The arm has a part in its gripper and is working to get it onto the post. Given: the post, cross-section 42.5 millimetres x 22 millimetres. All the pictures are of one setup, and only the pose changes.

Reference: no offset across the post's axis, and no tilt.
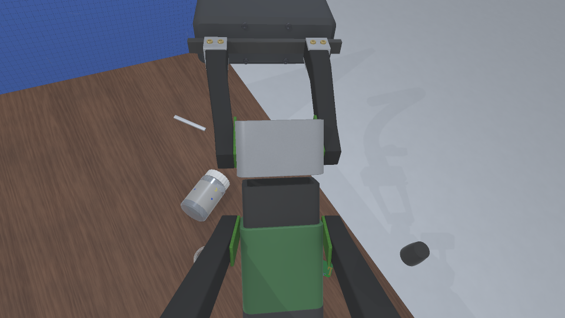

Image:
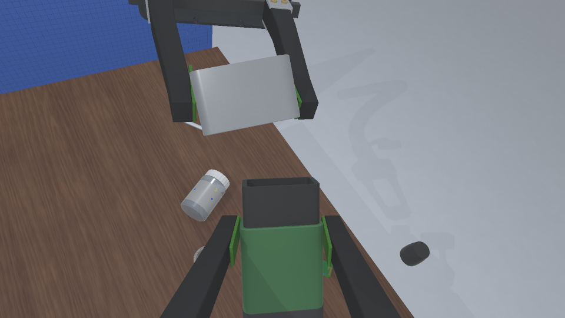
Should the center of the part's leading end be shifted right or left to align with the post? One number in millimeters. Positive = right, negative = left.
13.8

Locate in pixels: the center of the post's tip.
[279, 181]

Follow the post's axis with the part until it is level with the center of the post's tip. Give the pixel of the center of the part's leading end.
[254, 188]

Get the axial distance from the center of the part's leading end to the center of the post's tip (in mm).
32.2 mm
